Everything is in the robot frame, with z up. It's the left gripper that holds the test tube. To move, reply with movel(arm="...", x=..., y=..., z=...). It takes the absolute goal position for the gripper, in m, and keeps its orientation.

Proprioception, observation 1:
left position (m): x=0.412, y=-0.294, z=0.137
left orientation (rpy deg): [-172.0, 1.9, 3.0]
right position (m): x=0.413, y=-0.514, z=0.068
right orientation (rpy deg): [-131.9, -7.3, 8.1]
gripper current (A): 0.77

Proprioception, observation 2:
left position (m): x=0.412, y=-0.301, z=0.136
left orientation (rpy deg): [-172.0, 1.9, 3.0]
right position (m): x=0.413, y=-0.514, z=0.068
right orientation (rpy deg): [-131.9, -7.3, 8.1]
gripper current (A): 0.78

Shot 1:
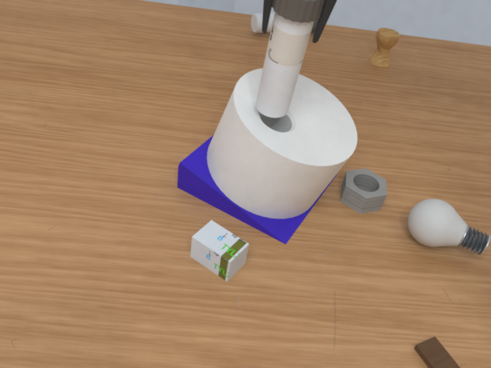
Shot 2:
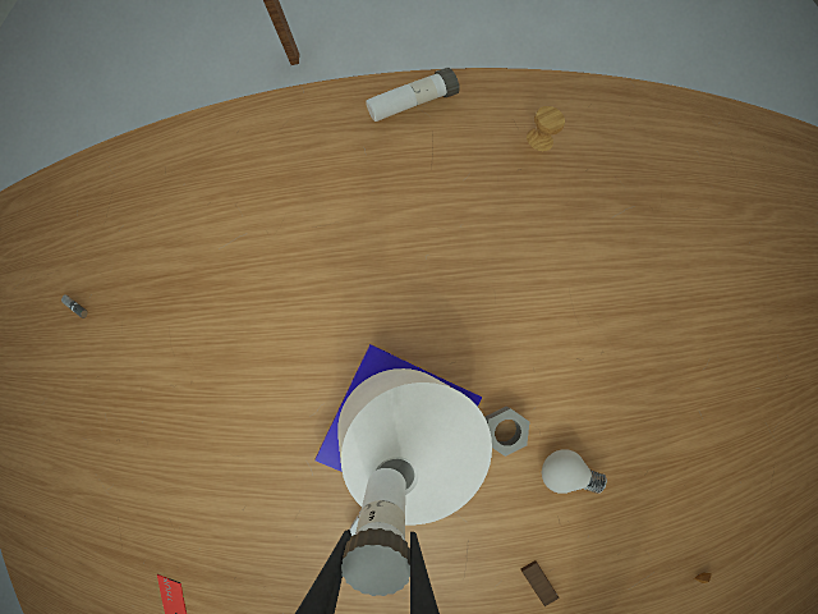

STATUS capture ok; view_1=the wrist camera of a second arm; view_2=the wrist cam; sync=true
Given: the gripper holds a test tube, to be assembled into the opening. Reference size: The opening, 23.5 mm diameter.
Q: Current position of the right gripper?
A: x=0.413, y=-0.514, z=0.068
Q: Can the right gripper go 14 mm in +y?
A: movel(arm="right", x=0.413, y=-0.500, z=0.068)
